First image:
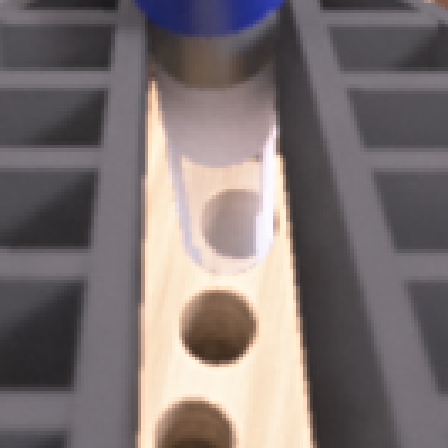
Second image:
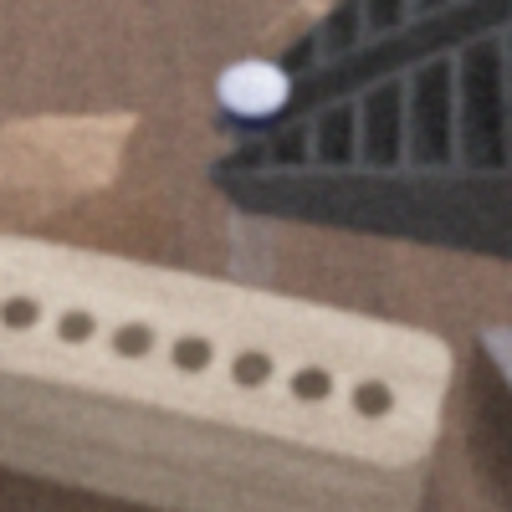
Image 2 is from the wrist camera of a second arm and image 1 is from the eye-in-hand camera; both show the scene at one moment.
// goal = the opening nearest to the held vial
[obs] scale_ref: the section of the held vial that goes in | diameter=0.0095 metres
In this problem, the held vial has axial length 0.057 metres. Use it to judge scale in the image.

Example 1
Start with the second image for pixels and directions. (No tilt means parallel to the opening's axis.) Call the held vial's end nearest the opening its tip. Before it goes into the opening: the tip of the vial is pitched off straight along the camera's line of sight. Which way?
Away from the lens

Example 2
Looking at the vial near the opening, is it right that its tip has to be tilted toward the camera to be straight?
Yes

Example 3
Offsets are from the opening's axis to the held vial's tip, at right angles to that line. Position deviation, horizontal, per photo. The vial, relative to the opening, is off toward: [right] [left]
Right
